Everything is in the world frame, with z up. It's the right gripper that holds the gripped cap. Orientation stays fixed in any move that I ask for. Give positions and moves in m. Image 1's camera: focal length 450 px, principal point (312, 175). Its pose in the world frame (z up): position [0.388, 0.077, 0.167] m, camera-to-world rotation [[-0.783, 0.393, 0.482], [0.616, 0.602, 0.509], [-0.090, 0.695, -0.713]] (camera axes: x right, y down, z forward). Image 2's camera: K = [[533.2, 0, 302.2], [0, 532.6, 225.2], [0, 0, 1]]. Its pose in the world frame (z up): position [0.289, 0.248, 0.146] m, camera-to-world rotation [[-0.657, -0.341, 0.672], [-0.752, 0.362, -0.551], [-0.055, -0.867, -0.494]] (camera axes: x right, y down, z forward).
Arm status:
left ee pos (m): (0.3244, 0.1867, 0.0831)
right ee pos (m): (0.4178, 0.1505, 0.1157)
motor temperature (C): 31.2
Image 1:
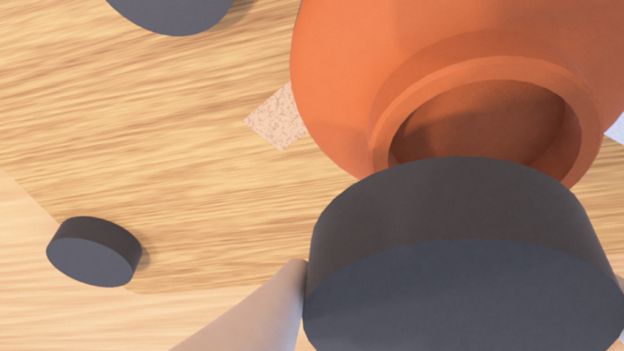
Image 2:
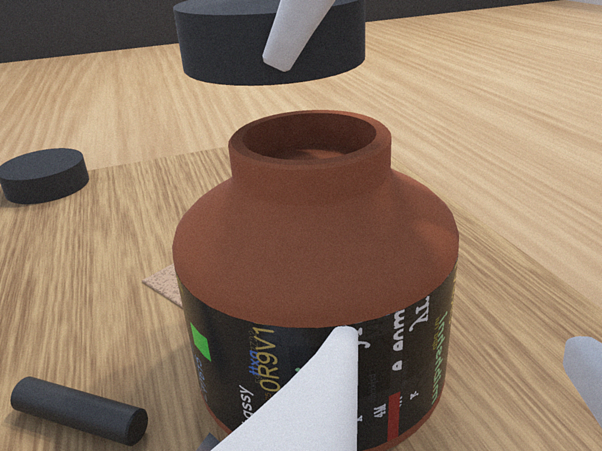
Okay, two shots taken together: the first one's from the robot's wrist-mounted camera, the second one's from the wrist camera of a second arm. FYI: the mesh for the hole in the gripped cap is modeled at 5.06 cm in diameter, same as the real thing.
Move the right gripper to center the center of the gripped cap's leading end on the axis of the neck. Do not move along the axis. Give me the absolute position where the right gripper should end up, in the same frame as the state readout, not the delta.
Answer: (0.4055, 0.1491, 0.1157)
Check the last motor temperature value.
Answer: 31.2 C
